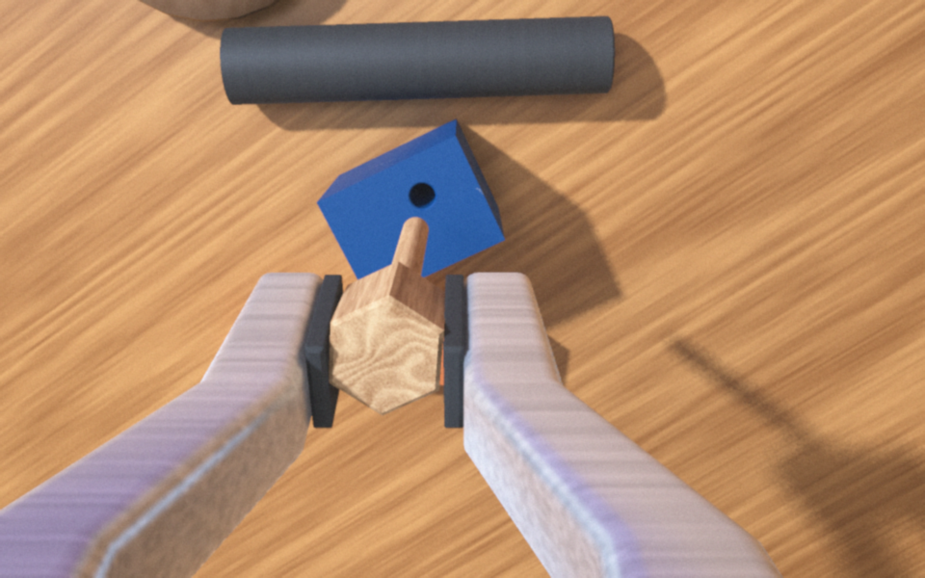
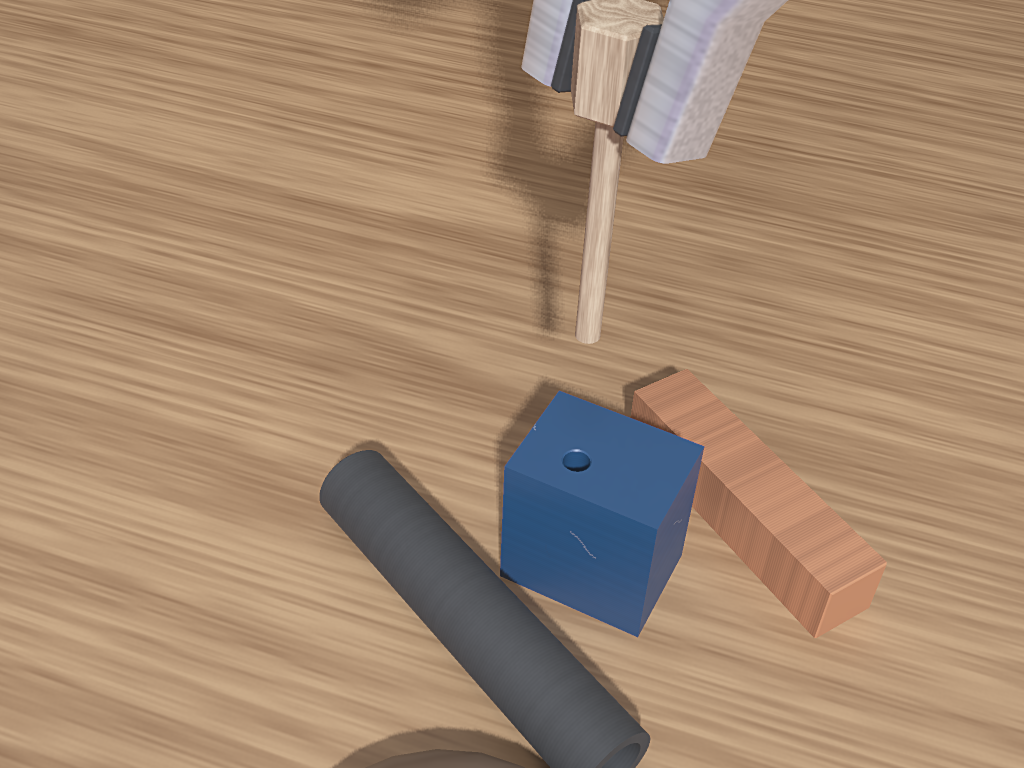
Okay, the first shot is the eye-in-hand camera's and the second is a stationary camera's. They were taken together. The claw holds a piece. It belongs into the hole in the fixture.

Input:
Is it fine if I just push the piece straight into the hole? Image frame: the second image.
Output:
Yes. It's lined up and straight, so guide it straight in.
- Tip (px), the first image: x=415, y=229
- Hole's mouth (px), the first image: x=422, y=196
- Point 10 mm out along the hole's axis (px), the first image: x=420, y=205
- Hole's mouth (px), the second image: x=576, y=460
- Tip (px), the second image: x=587, y=335
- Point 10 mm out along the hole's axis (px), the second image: x=580, y=424
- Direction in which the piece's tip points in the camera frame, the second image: [-0.04, 0.72, 0.69]
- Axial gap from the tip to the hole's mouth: 0.0324 m
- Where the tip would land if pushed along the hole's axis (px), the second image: x=575, y=460
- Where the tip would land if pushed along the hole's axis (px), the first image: x=423, y=195
